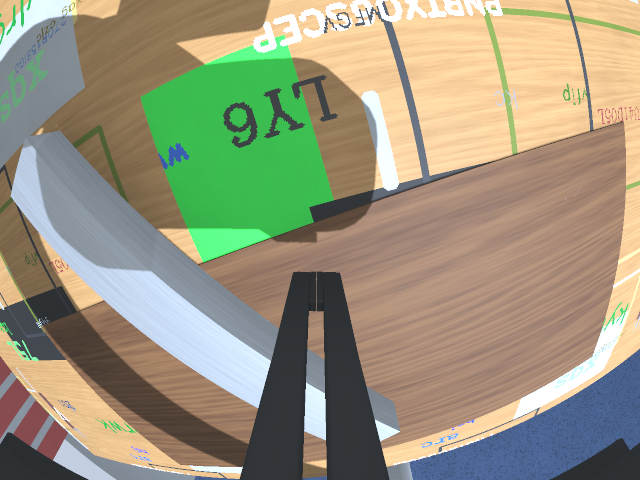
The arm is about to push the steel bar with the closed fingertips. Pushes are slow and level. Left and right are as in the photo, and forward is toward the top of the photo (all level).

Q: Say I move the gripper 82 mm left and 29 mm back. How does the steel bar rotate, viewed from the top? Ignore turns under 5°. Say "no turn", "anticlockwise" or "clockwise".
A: anticlockwise

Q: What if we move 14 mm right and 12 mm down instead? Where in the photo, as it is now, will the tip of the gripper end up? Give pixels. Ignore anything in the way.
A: (350, 260)

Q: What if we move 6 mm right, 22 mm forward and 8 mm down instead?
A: (331, 213)

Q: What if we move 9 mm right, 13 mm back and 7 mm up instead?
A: (340, 314)
